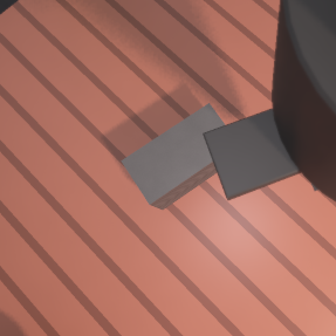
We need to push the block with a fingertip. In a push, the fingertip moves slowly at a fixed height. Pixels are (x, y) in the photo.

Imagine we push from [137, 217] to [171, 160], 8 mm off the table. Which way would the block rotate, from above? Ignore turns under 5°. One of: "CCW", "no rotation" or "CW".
CW
